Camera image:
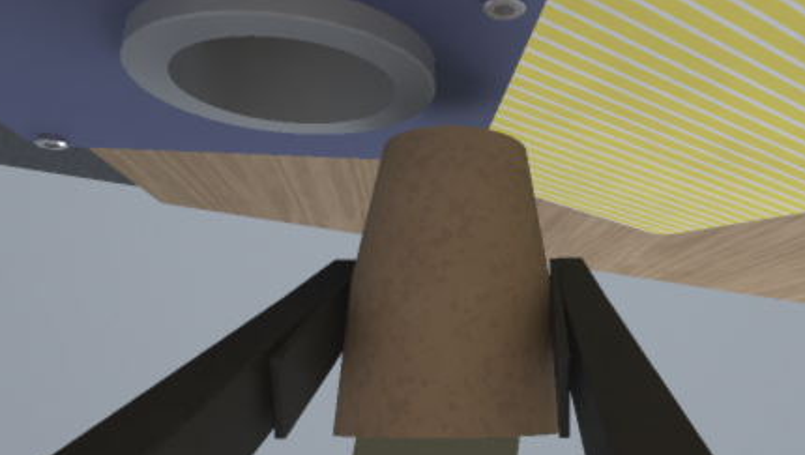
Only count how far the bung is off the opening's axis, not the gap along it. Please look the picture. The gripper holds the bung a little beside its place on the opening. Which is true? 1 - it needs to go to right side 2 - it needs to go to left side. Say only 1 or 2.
2
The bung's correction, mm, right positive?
-26.9 mm
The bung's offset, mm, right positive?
26.9 mm
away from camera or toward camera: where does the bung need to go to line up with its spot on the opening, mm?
toward camera, 12.8 mm
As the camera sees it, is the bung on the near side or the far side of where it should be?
the far side
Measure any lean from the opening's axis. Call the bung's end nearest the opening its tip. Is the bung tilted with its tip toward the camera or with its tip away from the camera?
It's tilted 2° with its tip away from the camera.
